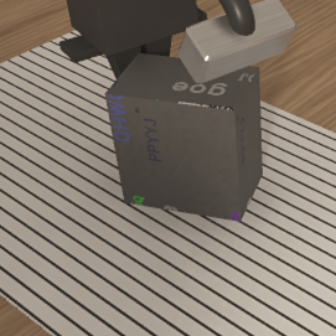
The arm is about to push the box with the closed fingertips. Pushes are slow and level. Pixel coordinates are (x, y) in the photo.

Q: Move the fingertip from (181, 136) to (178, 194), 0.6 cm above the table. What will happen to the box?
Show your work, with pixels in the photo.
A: In the photo, it goes mostly down.
The center of mass is at (189, 137). Projected to the push's height, it's at (194, 181).
The push's line passes left of the center of mass.
Pushing down, left of the center of mass, turns it counterclockwise.
Answer: It slides, and turns counterclockwise by about 50° (seen from above).
